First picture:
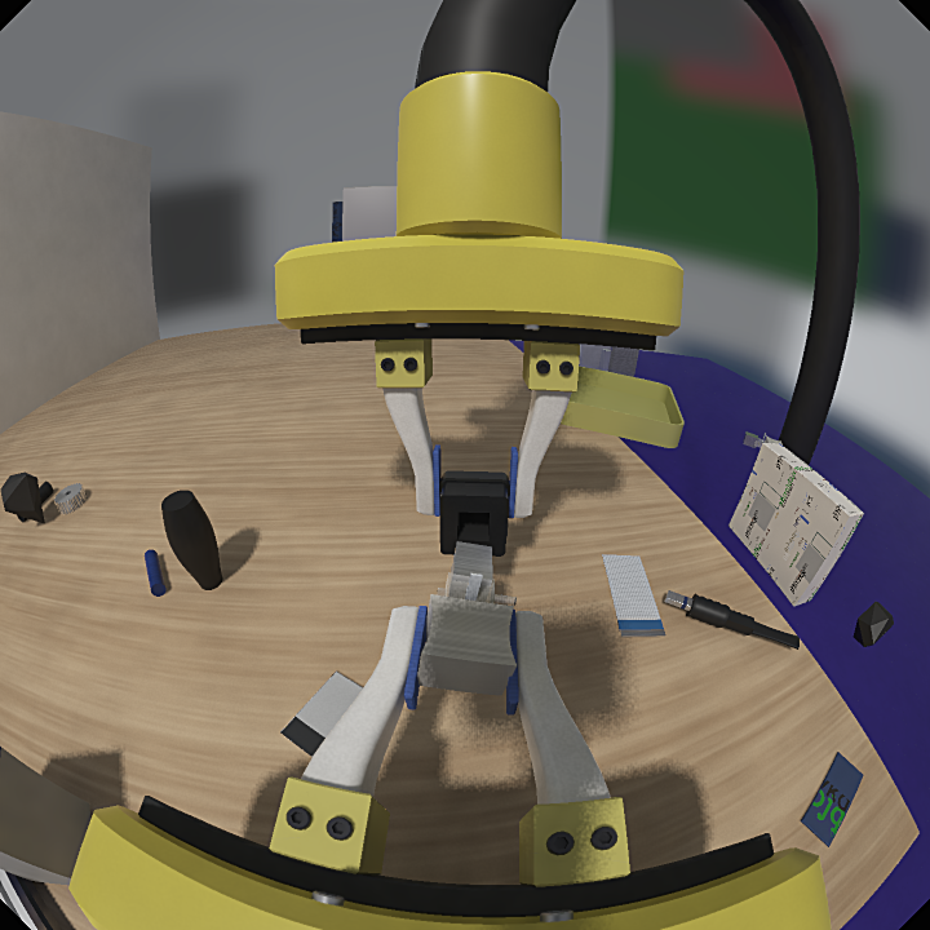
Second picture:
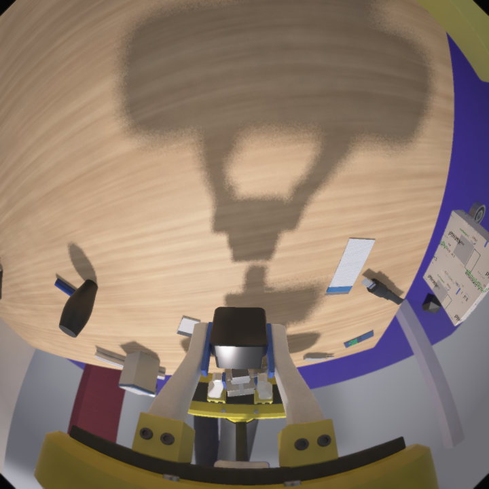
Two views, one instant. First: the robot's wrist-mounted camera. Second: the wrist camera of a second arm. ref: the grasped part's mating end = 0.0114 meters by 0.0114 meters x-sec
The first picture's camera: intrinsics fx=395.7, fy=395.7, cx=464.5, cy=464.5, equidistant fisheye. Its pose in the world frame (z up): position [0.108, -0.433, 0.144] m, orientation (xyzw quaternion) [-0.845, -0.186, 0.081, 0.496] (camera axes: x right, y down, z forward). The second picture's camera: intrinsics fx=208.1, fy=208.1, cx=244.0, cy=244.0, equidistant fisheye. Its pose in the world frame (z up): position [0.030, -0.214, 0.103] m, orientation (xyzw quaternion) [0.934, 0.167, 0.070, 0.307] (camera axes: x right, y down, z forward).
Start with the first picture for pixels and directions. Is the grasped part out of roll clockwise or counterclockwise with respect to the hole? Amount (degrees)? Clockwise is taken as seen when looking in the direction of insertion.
clockwise, 9°
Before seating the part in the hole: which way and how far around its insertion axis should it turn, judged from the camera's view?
counterclockwise 9°
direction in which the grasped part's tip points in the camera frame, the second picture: [0.01, -0.82, -0.57]
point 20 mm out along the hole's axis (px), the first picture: (471, 554)
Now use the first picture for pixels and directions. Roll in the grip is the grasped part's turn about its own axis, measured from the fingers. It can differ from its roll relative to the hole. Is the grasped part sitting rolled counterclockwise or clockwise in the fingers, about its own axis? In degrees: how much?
clockwise, 9°
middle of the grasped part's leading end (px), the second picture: (239, 369)
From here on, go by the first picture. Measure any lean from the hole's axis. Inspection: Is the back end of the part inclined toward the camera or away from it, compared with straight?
The back end is inclined 10° away from the camera.
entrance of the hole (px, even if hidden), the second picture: (239, 351)
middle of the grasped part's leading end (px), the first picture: (471, 556)
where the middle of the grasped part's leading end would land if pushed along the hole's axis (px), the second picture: (239, 351)
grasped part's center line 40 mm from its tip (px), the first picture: (465, 658)
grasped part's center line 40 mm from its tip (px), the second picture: (240, 385)
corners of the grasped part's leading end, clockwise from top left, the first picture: (457, 541), (491, 546), (484, 570), (452, 565)
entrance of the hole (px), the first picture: (473, 526)
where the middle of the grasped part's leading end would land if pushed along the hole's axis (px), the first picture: (473, 526)
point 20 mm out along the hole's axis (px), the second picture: (239, 368)
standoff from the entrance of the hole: 21.6 mm
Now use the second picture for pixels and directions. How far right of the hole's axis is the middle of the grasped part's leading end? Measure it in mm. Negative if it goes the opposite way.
0.0
